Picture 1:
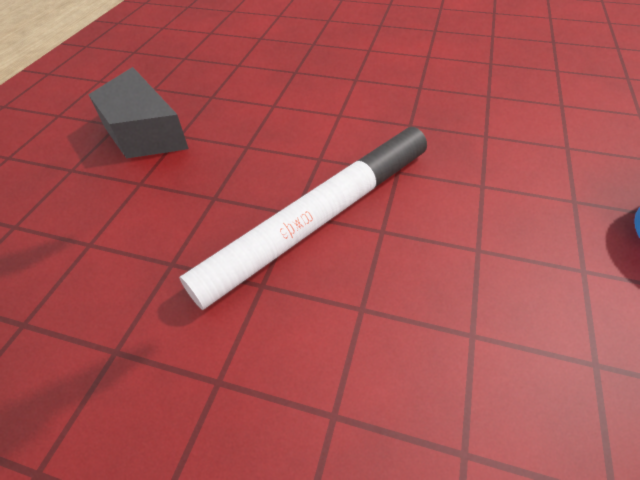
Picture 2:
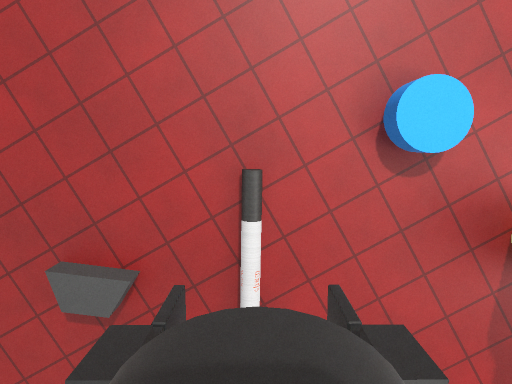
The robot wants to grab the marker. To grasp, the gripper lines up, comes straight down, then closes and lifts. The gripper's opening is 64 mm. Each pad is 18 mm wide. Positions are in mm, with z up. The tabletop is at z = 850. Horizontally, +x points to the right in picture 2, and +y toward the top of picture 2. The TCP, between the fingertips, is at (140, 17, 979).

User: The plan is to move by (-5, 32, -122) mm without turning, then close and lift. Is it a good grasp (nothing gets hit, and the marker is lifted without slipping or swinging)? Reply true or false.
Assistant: true

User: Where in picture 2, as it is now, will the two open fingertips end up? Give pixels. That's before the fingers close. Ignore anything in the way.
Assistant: (209, 196) and (290, 196)

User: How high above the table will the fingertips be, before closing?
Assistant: 7 mm
